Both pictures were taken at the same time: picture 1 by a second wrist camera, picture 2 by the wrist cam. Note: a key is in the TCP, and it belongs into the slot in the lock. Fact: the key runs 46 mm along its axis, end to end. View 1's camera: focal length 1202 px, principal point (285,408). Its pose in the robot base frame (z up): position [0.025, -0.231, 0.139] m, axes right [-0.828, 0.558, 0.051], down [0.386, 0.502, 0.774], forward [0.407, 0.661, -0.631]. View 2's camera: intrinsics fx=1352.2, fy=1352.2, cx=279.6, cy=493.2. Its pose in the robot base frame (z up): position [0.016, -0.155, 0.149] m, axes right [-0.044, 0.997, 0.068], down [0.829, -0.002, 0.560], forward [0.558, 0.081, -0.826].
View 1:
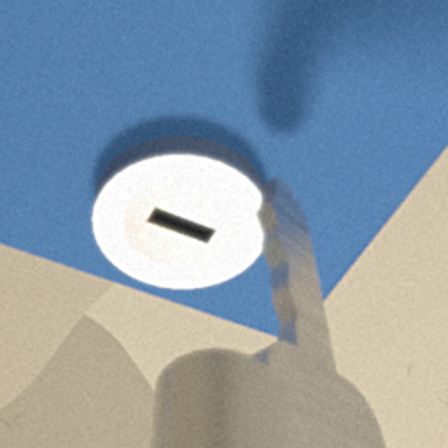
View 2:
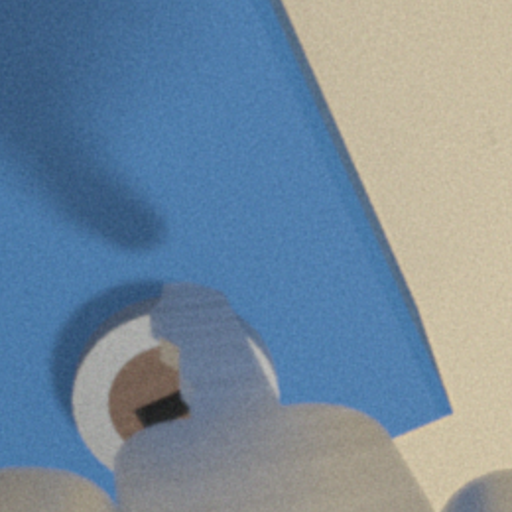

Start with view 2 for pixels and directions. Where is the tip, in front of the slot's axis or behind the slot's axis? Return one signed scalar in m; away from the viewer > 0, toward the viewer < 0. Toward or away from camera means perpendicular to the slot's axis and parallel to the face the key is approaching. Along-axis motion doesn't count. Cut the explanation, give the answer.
-0.013
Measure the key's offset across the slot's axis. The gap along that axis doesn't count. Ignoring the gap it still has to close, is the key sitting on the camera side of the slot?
Yes
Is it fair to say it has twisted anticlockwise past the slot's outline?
No
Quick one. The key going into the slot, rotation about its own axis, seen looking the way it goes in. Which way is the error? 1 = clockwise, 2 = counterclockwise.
1
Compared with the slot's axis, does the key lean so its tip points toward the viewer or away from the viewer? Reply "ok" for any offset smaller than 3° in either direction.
ok
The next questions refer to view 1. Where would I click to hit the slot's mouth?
(181,225)
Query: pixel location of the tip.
(274,185)
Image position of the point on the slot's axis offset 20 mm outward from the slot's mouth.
(181,350)
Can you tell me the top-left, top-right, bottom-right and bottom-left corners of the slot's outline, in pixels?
(154,204), (218,228), (208,245), (144,221)
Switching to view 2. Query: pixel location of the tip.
(176,294)
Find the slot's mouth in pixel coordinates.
(176,404)
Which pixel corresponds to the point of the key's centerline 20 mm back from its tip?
(223,401)
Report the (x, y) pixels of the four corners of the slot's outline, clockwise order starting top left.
(132,409), (207,376), (220,399), (146,432)
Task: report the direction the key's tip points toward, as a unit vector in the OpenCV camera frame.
[-0.26, -0.56, 0.79]
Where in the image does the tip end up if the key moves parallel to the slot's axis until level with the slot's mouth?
(176,283)
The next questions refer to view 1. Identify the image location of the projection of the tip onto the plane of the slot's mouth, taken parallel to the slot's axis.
(273,172)
